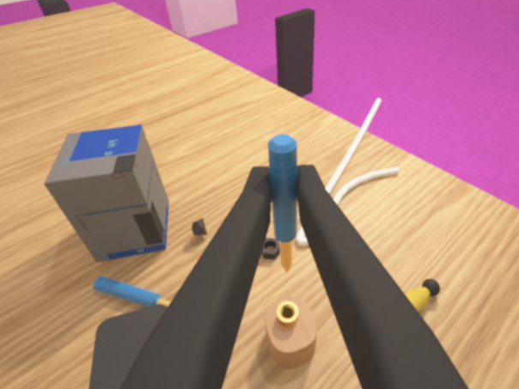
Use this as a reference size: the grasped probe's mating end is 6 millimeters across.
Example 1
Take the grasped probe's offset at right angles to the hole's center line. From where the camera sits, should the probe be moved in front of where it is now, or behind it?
behind
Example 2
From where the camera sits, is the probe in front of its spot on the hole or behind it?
in front
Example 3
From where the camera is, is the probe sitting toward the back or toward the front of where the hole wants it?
front
